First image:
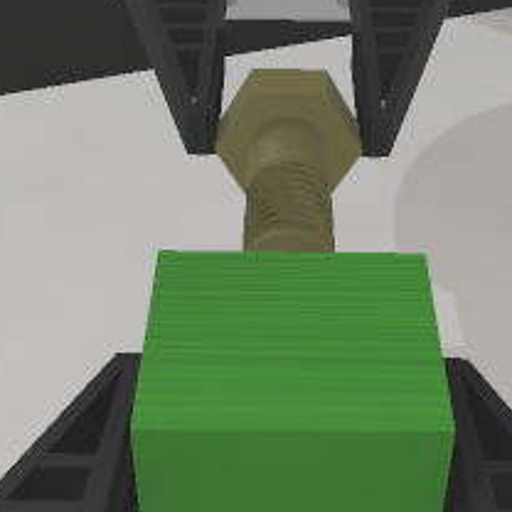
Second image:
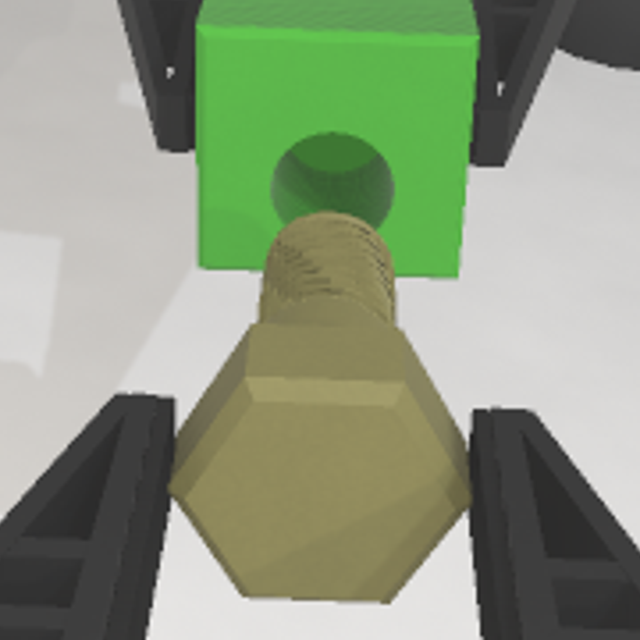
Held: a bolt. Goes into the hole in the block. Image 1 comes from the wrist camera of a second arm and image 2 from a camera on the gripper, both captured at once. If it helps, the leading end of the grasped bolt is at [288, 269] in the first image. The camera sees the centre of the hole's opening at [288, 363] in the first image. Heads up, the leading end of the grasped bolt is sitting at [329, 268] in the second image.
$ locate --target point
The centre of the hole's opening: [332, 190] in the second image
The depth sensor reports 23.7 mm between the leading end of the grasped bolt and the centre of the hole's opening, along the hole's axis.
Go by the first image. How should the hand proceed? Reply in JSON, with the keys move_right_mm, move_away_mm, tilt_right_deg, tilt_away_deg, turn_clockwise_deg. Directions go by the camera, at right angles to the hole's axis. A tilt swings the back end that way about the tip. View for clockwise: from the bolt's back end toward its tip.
{"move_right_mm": 0.0, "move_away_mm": -0.1, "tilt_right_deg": 0, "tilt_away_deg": 0, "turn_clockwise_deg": 0}
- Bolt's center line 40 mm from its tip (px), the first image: [288, 146]
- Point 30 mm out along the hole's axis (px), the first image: [288, 246]
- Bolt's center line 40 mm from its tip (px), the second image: [322, 446]
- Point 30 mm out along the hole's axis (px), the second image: [328, 291]
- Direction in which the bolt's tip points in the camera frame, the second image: [0.02, -0.49, 0.87]
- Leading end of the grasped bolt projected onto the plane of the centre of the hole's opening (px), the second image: [332, 191]
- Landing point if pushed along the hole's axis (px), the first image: [288, 364]
